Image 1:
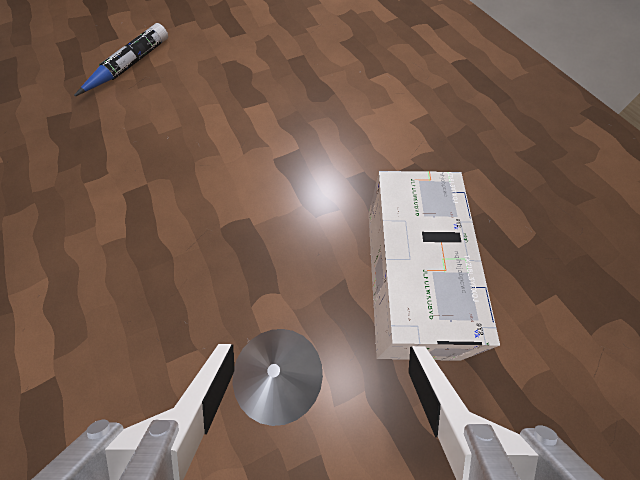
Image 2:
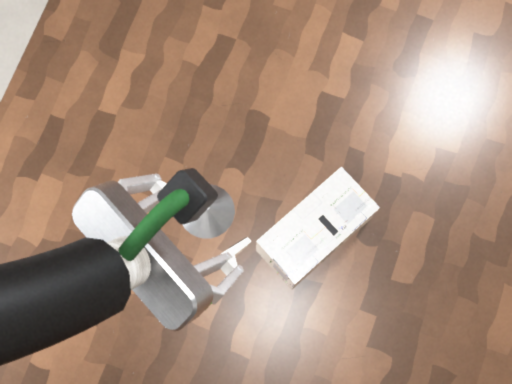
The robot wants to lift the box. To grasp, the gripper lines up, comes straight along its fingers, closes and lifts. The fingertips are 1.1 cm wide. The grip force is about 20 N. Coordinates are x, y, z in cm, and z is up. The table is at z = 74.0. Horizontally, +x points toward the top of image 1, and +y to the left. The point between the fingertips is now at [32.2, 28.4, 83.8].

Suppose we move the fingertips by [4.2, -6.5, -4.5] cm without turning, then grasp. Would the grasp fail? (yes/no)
no

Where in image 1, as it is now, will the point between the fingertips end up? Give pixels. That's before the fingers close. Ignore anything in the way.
[438, 291]
